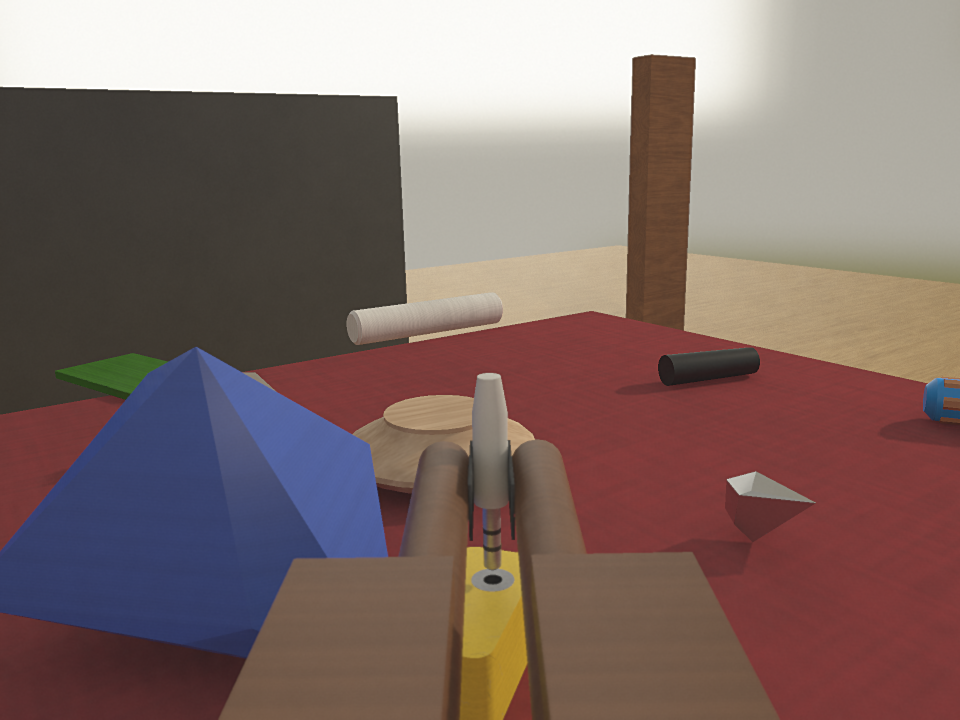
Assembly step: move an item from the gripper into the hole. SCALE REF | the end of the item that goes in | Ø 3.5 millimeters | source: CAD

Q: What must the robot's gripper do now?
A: It's lined up and straight, so slide it straight in.
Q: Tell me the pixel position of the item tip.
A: [492, 567]
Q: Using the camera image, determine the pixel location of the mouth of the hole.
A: [492, 579]
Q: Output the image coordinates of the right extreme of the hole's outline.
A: [502, 579]
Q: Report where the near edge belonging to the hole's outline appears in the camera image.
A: [492, 584]
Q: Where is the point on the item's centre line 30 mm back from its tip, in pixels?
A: [489, 422]
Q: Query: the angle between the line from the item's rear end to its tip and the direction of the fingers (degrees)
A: 89.9°
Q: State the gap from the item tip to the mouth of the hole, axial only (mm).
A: 2.8 mm
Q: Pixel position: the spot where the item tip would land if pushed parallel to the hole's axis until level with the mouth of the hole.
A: [492, 579]
